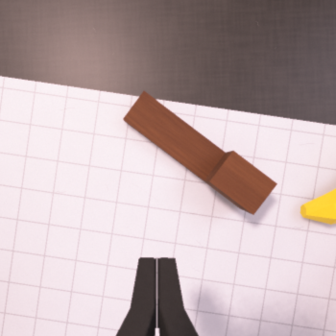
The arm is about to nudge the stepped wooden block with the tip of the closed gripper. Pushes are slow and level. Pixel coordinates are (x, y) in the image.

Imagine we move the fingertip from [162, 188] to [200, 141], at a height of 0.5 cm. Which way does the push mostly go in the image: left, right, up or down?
up

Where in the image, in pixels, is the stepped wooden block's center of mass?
[211, 163]

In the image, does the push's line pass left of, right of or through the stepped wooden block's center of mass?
Left of it

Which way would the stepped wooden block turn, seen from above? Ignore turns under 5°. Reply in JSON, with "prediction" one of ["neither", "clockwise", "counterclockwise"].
{"prediction": "clockwise"}
